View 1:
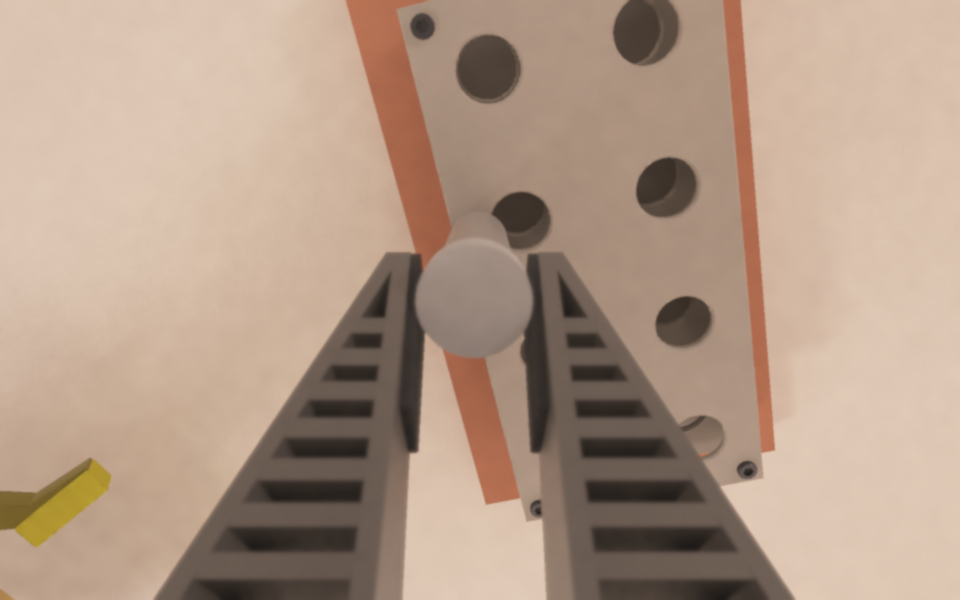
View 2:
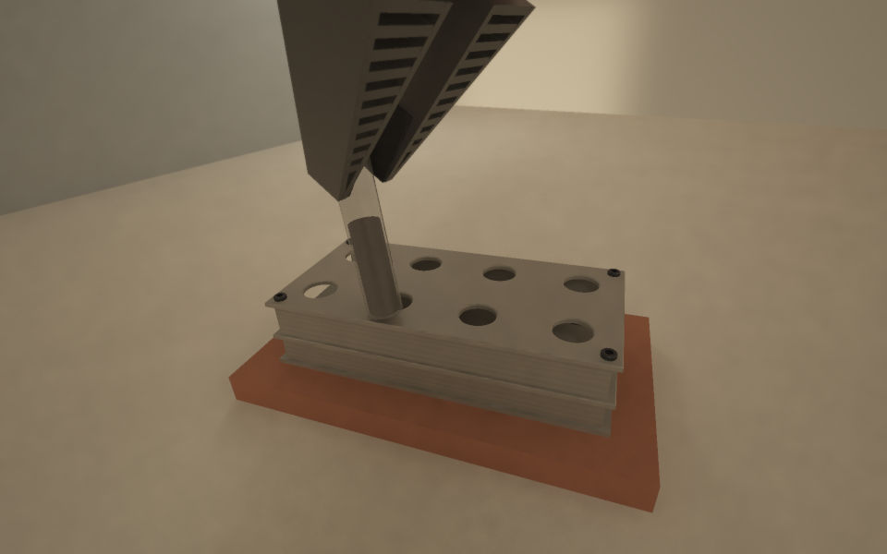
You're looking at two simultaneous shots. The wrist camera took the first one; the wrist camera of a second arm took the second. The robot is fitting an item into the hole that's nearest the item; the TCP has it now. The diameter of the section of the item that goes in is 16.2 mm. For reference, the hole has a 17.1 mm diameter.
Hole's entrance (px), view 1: (520, 222)
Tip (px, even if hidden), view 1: (478, 240)
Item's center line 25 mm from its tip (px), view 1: (477, 253)
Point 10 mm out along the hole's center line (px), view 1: (522, 231)
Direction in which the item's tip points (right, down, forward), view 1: [0.02, -0.24, 0.97]
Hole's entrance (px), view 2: (394, 300)
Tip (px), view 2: (385, 311)
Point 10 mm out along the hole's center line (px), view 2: (392, 282)
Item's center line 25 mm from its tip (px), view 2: (373, 261)
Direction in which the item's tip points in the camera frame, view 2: [0.16, 0.89, 0.42]
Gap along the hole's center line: 2.0 mm
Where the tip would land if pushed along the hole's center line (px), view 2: (385, 315)
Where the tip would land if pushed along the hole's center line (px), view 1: (478, 238)

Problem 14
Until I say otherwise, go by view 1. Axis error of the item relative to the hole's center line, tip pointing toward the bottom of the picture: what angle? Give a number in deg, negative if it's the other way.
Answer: 7.6

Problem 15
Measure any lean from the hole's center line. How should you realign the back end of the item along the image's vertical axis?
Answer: Tilt it down

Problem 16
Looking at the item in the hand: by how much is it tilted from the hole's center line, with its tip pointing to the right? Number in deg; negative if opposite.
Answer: 0.4

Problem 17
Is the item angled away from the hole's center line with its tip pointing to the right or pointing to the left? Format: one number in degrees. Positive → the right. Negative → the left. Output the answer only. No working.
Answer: 0.4

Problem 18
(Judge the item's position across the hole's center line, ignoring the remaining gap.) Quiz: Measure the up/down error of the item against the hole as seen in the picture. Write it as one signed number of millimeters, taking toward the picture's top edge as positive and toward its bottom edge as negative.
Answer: -4.7 mm

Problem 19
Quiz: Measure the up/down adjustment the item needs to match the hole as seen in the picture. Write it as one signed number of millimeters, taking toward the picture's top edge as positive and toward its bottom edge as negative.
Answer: +4.7 mm
